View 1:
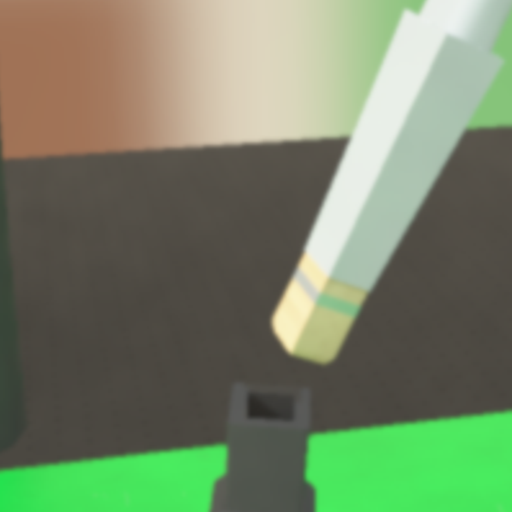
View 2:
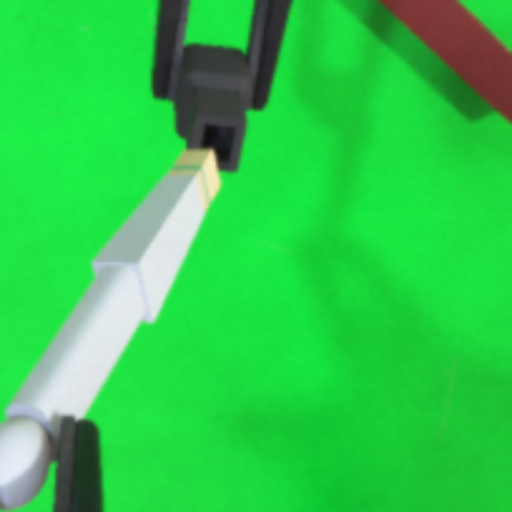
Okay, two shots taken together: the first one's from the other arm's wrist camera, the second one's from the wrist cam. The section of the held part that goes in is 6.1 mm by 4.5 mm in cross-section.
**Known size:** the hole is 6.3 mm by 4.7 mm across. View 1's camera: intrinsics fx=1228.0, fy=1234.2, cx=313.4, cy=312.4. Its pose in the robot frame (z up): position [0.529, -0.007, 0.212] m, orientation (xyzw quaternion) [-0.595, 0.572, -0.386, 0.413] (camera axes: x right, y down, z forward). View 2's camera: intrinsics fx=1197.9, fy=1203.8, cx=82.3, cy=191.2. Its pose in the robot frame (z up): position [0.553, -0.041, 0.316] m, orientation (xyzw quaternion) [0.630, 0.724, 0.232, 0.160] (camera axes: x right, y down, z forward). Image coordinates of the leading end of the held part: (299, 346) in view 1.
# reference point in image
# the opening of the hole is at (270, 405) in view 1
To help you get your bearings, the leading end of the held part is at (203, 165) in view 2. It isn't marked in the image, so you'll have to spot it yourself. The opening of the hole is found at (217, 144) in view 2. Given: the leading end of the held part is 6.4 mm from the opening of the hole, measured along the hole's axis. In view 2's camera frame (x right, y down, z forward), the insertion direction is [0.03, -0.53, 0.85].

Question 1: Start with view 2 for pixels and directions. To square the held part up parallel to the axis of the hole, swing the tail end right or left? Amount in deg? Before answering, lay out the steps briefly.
Leading end at (203, 165)
50 mm back along its center line: (68, 376)
If it were straight, that would be at (227, 392)
The difference has a component of 157.1 px left
At about 8.7 px/mm, that's 157.1 / 8.7 = 18.1 mm
Its tail end leans asin(18.1 / 50) = 21° that way, so its leading end points right
So: 21 degrees right

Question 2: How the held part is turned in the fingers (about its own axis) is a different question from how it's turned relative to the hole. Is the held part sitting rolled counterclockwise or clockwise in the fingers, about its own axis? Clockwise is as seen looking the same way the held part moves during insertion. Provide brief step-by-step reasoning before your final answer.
Across its leading end, its midline runs from (192, 165) to (215, 164)
Square in the fingers, that would run from (192, 161) to (215, 169)
So it's rolled about 21° counterclockwise
So: counterclockwise

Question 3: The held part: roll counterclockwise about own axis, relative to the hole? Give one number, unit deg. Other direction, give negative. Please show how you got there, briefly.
Across its leading end, its midline runs from (192, 165) to (215, 164)
Matched to the hole, that would run from (192, 161) to (215, 168)
So it's rolled about 21° counterclockwise
So: 21
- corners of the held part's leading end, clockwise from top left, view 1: (274, 330), (306, 340), (324, 363), (291, 353)
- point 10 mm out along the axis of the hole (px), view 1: (277, 311)
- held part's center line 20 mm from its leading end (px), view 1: (390, 162)
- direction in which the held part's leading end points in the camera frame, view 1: [-0.43, 0.86, 0.27]
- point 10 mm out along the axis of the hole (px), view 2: (221, 178)
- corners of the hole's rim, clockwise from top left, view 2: (205, 124), (236, 127), (229, 163), (198, 160)
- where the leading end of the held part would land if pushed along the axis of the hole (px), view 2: (201, 143)
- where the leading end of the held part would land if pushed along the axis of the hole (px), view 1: (294, 406)

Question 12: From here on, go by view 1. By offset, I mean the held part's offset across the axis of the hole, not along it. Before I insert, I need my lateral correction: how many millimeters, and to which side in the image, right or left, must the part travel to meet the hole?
2.4 mm, left

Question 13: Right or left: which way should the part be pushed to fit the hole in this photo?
It should be pushed to the left.

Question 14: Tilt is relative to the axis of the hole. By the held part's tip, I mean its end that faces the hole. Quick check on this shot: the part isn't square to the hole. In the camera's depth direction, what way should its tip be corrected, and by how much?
Away from the camera, 4°

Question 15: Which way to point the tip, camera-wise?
Away from the camera.

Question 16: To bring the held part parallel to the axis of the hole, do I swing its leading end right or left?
right
